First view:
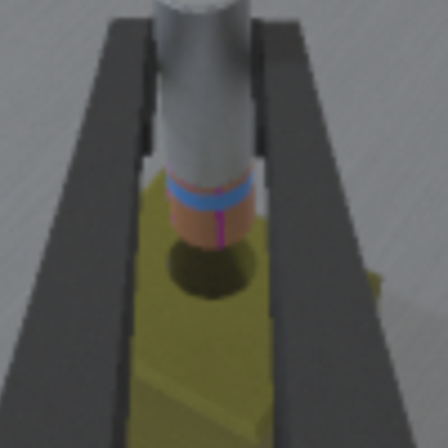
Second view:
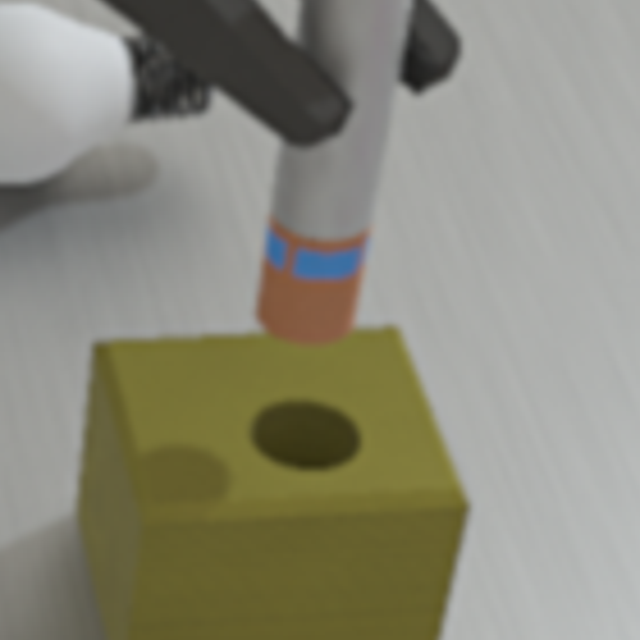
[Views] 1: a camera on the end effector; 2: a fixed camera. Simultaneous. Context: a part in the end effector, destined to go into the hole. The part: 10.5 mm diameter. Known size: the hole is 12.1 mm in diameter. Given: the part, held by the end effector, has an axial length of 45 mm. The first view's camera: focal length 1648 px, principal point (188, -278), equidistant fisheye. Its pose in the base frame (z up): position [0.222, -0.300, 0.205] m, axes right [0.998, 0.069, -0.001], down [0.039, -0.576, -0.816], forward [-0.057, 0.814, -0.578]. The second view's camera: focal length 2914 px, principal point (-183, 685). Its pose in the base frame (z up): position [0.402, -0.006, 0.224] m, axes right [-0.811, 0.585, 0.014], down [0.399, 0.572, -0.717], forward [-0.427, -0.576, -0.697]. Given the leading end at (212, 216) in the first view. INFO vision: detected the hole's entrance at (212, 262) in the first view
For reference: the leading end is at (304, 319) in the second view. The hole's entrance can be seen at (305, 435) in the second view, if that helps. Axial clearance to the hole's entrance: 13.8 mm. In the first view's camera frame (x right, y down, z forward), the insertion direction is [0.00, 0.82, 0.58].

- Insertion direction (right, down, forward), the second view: [-0.01, 0.72, 0.70]
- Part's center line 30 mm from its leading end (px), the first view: (204, 60)
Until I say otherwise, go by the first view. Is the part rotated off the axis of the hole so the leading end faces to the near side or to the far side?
Far side
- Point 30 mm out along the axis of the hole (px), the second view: (344, 201)
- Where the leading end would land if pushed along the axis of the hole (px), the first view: (211, 278)
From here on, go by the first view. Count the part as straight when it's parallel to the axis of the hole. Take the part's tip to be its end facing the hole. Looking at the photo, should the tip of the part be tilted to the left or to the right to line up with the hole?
To the left.
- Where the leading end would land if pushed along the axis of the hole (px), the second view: (287, 422)
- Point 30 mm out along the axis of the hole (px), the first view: (214, 115)
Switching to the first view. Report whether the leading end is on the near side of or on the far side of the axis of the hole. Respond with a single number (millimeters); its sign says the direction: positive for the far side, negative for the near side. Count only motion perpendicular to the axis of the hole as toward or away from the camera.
-2.7
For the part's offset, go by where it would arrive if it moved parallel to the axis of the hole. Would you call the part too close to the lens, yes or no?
Yes
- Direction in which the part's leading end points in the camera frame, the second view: [-0.02, 0.75, 0.66]
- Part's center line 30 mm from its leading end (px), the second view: (345, 62)
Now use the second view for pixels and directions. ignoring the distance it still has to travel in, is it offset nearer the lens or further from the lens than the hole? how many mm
further from the lens, 1.7 mm
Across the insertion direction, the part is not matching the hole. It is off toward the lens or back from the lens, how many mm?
Back from the lens, 1.7 mm.
